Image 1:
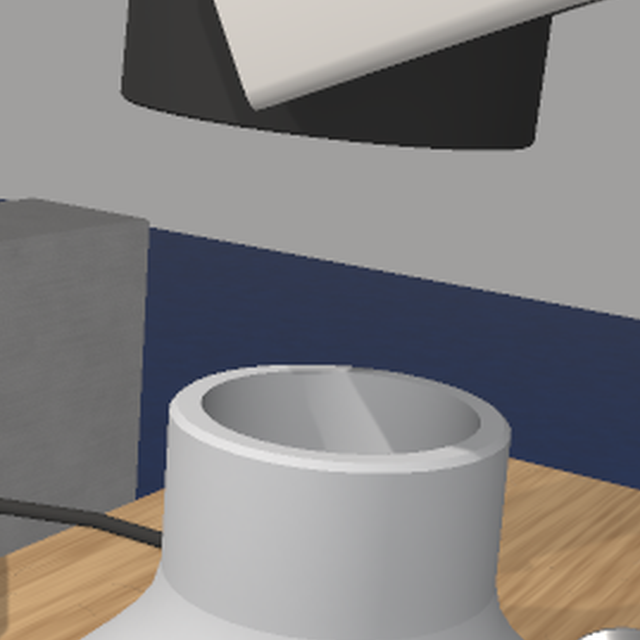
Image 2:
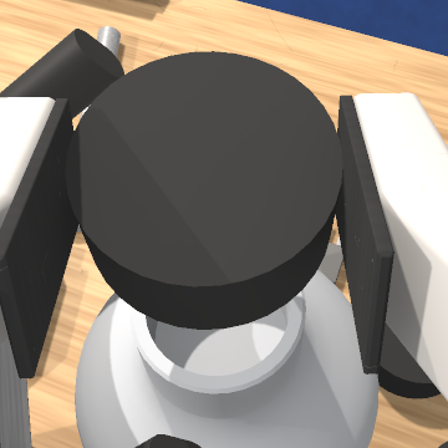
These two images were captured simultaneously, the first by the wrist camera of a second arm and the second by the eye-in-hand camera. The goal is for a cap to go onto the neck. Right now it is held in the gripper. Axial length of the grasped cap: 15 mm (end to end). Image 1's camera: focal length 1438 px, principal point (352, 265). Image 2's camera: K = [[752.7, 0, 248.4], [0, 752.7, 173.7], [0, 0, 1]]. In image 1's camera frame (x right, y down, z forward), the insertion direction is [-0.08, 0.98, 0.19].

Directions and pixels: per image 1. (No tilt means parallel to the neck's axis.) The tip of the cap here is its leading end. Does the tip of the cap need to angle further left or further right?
Further right
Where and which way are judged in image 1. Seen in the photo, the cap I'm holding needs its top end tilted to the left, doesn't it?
Yes
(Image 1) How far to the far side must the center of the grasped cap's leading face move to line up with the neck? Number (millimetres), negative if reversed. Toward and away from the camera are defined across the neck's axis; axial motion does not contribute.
-0.6
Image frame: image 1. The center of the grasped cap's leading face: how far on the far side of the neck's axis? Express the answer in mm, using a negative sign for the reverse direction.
+0.6
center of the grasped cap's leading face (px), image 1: (328, 118)
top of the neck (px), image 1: (341, 408)
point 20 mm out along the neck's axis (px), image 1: (358, 193)
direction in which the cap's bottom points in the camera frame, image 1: [-0.12, 0.98, 0.19]
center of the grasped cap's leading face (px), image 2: (209, 213)
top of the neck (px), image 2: (217, 304)
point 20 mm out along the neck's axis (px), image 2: (211, 251)
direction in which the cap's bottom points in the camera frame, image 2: [0.00, 0.52, 0.86]
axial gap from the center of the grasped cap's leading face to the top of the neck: 26.4 mm
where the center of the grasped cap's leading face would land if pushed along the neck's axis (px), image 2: (218, 288)
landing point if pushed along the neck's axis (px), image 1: (307, 404)
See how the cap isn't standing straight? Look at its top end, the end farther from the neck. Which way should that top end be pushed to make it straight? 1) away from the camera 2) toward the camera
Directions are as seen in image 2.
1
